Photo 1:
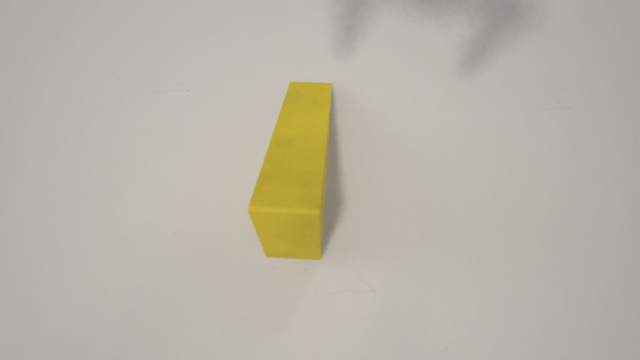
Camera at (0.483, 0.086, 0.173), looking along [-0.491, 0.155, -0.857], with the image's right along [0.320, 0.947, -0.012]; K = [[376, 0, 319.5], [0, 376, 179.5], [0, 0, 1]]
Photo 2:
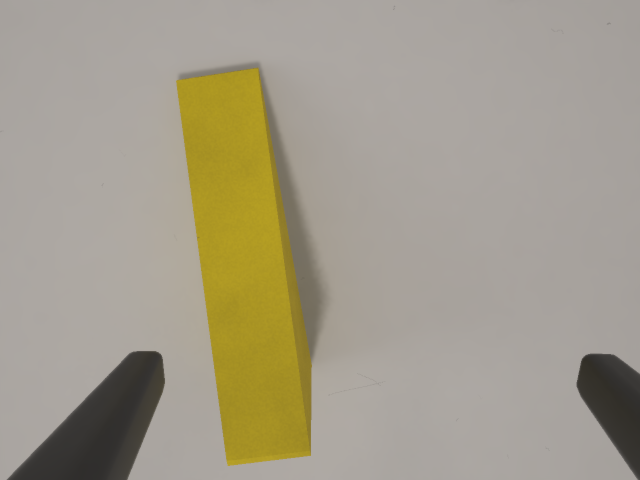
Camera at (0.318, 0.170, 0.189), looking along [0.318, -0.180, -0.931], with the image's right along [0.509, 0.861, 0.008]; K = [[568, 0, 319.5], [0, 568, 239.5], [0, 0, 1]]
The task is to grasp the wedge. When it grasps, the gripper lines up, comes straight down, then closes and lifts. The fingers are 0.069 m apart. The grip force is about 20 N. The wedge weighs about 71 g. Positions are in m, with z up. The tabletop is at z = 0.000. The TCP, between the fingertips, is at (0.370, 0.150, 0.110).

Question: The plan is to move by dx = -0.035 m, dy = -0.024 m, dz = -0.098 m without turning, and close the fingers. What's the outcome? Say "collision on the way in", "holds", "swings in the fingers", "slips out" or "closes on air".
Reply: slips out

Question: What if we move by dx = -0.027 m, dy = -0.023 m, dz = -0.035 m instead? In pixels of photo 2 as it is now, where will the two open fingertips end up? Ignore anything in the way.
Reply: (43, 230) and (363, 232)
